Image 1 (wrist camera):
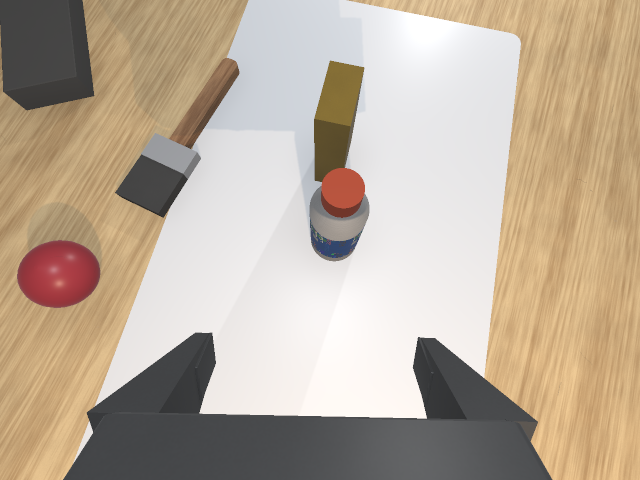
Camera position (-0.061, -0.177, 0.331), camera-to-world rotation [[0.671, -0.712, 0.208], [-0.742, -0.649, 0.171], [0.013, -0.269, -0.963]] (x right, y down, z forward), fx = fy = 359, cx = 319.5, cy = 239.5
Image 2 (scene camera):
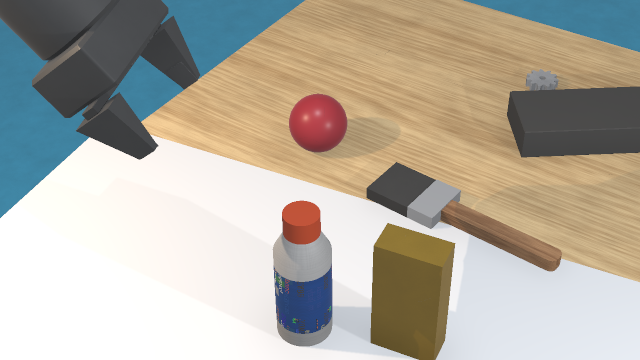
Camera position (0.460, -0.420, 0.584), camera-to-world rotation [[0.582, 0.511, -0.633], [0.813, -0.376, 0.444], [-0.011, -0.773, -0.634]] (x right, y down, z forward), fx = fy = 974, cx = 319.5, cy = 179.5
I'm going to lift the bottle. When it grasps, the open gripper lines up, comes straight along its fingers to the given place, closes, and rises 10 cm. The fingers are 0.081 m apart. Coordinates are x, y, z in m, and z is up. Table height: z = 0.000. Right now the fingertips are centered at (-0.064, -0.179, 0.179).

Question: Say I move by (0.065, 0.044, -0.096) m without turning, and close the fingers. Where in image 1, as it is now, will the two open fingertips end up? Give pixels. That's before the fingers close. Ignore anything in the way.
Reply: (274, 232) and (387, 234)

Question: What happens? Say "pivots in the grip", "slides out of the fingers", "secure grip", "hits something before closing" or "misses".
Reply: slides out of the fingers
